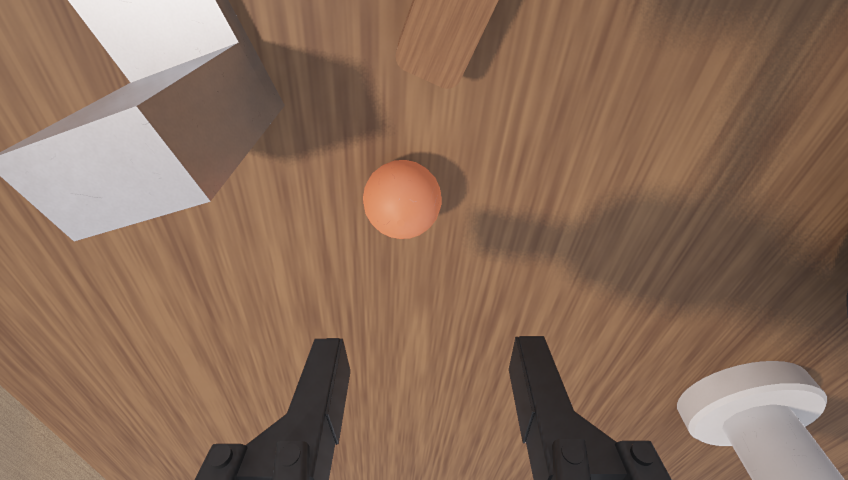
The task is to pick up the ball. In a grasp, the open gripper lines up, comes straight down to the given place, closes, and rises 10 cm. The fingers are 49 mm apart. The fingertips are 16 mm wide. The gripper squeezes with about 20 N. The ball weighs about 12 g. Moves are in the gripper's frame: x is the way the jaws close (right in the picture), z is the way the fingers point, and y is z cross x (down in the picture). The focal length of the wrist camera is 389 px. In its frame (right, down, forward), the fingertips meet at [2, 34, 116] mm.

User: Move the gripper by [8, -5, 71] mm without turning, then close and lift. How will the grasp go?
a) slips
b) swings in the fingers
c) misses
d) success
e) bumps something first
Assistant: e

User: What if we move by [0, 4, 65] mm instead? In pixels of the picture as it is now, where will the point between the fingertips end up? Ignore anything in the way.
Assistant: [427, 231]

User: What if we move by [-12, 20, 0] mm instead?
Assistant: [394, 390]

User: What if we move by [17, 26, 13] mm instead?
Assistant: [475, 366]

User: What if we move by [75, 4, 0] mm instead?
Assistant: [674, 360]
